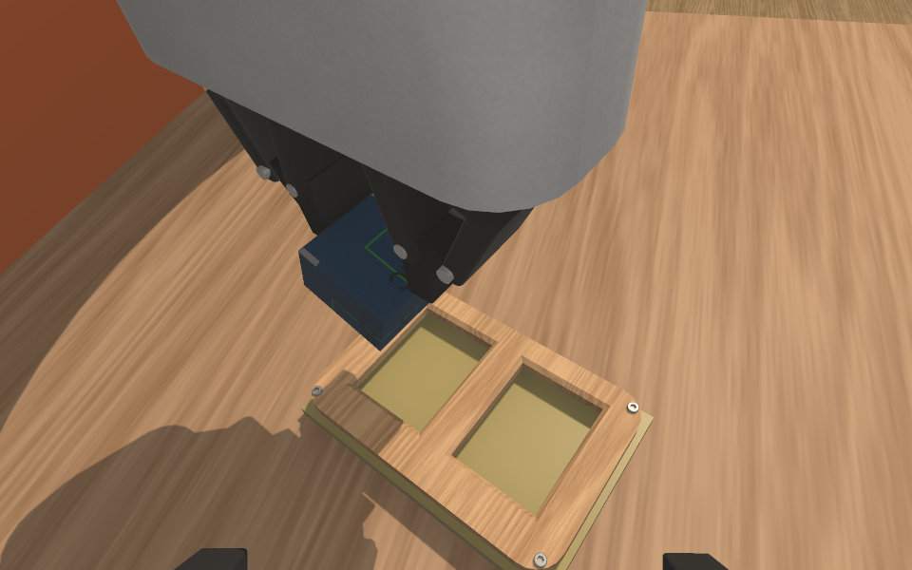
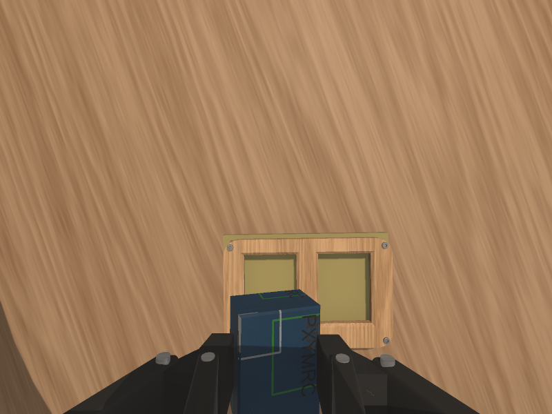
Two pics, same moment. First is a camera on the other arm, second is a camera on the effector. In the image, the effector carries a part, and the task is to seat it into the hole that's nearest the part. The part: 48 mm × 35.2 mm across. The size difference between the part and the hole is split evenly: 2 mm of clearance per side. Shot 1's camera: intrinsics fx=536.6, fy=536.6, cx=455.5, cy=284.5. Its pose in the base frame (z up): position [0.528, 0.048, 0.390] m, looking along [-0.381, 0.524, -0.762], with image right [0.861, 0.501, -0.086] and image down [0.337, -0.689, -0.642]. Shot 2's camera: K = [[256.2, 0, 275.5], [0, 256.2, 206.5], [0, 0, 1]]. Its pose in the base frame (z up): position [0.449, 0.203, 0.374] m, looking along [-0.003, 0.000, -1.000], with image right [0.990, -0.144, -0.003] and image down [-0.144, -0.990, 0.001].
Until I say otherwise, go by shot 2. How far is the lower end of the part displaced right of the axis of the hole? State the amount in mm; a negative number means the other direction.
-0.5

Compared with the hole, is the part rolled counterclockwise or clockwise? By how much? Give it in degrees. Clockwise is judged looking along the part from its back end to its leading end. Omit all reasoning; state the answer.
Clockwise, 1°

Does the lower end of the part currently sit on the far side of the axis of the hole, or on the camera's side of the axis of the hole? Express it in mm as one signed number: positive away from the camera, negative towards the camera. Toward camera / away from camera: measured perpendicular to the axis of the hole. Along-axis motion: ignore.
4.2

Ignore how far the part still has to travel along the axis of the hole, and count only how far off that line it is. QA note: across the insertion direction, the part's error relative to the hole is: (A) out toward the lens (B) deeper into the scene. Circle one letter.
B

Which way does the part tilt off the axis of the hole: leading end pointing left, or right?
Left

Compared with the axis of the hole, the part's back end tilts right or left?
Right
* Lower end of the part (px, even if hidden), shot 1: (390, 274)
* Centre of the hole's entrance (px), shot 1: (423, 362)
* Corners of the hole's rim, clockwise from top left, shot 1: (426, 305), (492, 342), (419, 430), (352, 382)
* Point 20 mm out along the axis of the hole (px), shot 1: (416, 337)
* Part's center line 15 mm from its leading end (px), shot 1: (392, 252)
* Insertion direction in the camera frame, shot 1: [0.09, 0.64, 0.76]
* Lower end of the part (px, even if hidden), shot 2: (265, 340)
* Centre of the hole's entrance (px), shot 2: (270, 290)
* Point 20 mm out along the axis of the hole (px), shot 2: (269, 300)
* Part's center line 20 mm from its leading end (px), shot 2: (278, 364)
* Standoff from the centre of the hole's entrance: 63.5 mm
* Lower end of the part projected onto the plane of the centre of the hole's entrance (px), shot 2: (269, 295)
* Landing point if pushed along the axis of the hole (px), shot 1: (415, 367)

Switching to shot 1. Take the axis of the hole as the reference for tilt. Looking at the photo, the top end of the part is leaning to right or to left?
right

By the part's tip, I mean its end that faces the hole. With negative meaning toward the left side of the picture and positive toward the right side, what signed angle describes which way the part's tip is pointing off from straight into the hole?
-11°
